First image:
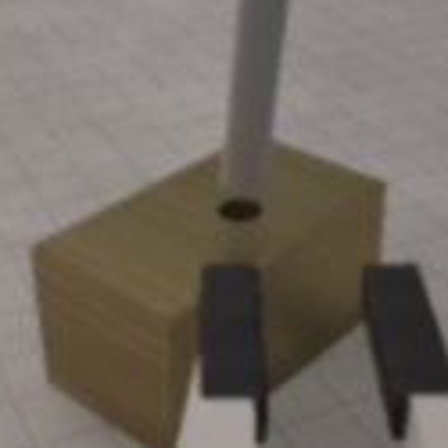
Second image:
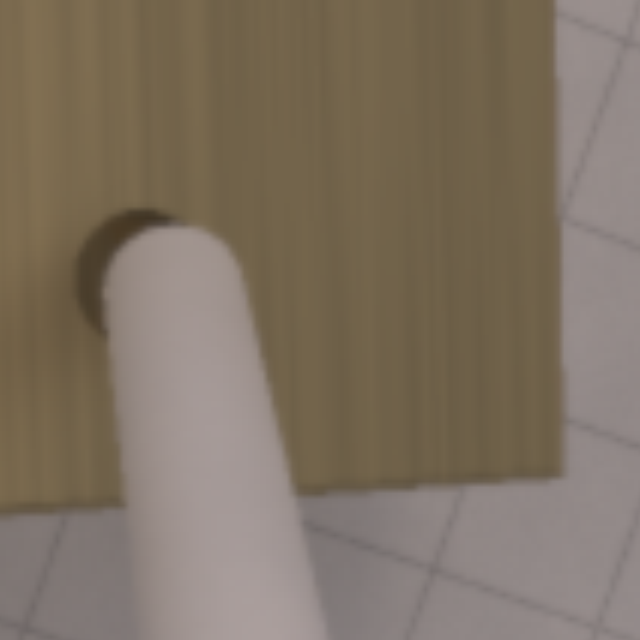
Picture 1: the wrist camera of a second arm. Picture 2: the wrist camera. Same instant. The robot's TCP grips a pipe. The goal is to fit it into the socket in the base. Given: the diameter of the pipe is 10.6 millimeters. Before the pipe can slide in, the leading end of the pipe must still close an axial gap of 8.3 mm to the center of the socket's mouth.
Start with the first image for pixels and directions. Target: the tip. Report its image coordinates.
[243, 180]
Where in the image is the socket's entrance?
[240, 210]
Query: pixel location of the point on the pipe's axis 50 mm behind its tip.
[261, 14]
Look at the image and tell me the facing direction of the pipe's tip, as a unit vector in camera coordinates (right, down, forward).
[-0.05, 0.70, 0.71]
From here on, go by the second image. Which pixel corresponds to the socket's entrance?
[141, 278]
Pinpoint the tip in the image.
[173, 291]
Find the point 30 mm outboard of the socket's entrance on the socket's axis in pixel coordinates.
[254, 293]
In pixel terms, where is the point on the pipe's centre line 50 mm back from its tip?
[218, 554]
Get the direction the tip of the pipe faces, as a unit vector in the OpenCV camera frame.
[0.00, -0.38, 0.92]
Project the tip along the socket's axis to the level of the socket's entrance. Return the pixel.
[145, 287]
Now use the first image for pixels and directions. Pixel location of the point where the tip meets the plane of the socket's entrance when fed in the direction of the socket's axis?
[243, 210]
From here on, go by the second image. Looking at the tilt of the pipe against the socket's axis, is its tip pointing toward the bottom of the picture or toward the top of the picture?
Up
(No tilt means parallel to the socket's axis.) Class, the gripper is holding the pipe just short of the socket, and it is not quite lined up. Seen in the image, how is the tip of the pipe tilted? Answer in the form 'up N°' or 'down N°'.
up 18.1°
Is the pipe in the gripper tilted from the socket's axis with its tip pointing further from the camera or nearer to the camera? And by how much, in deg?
Further, 9.7 degrees
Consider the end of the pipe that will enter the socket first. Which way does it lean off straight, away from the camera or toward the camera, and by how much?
Away from the camera, 9.7°
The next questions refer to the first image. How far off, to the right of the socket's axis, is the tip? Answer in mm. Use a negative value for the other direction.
0.7
